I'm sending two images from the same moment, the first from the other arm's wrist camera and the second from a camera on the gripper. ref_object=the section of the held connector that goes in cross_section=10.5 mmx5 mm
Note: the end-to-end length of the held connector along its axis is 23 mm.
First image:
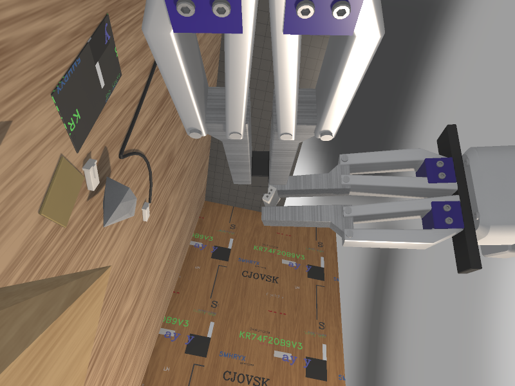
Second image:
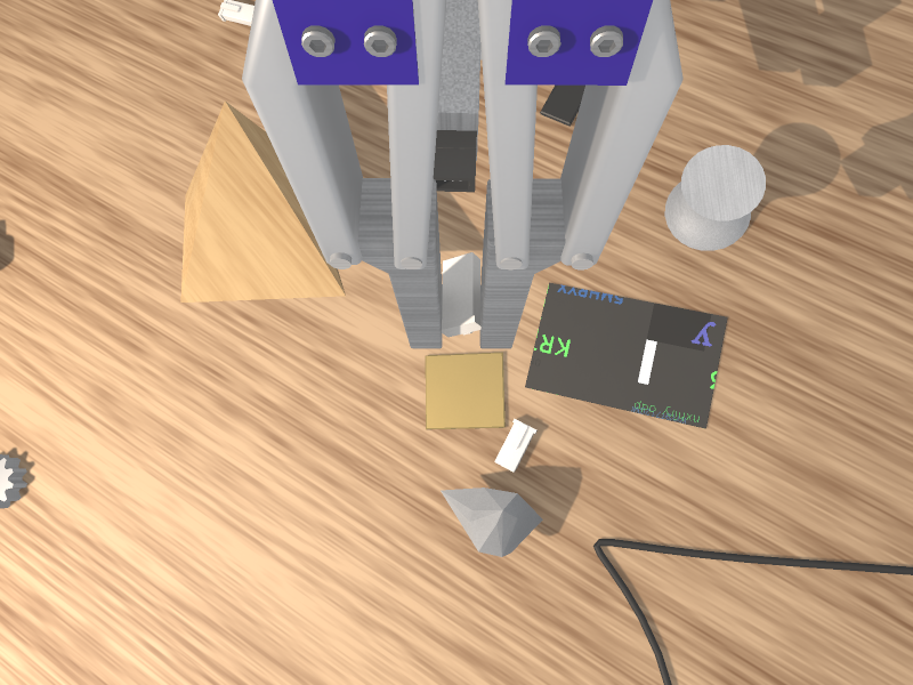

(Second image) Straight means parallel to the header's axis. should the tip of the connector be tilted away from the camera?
no
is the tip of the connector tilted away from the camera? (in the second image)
yes
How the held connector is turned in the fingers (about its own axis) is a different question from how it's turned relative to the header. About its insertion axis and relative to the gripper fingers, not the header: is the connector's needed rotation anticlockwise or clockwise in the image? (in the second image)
clockwise
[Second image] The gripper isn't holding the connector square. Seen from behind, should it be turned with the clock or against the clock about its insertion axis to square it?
It should be turned with the clock.
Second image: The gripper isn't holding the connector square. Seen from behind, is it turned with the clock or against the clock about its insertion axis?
It's turned against the clock.
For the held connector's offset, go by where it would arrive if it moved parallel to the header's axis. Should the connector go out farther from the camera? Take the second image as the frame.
Yes
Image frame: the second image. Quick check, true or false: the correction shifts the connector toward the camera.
False
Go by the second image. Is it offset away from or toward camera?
Toward
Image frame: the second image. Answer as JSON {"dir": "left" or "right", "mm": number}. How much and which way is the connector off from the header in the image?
{"dir": "right", "mm": 3.6}
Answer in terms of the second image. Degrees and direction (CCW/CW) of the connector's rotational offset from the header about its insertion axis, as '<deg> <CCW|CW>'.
31 CCW
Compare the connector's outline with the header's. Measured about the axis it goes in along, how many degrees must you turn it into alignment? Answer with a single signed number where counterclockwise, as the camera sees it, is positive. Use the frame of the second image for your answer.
-31 degrees
